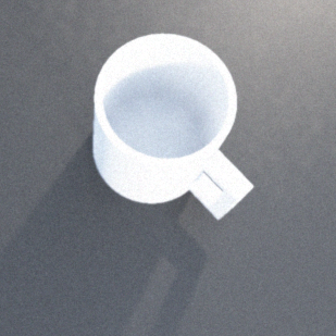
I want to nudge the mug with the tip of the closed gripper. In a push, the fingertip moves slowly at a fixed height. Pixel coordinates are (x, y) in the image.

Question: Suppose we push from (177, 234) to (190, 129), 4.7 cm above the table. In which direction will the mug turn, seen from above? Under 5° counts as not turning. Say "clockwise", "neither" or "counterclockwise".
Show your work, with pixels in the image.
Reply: In the image, it goes mostly up.
The center of mass is at (162, 136). Projected to the push's height, it's at (165, 129).
The push's line passes right of the center of mass.
Pushing up, right of the center of mass, turns it counterclockwise.
Answer: counterclockwise
